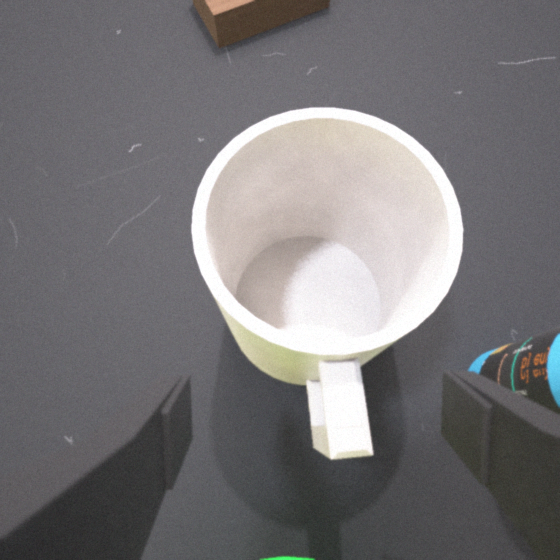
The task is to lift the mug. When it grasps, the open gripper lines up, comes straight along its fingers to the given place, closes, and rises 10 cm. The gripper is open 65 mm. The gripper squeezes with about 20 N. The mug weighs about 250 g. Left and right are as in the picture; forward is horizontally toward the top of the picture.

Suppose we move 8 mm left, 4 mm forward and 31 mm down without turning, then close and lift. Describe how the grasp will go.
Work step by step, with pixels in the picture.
Open fingertips: [185, 397] and [382, 394]
Their height above the table: 72 mm
Way in: clear.
The fingers overlap it by 22 mm from their tips.
Width at the pads: 15 mm
Once gripped, the pads press on it head-on.
Weight: about 250 g
Center of mass: [314, 292]
The pads can hold that.
Answer: It's held firmly, and lifts cleanly.

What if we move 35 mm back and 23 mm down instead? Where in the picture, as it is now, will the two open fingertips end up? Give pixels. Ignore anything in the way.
[199, 538] and [427, 533]

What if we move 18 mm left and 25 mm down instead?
[149, 410] and [356, 407]

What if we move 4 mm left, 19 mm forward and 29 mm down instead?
[199, 352] and [393, 349]

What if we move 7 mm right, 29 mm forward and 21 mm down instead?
[229, 318] and [428, 315]

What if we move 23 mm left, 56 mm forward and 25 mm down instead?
[149, 245] and [332, 242]

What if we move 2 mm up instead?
[190, 406] and [443, 402]

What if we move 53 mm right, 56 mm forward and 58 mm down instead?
[350, 275] and [503, 272]
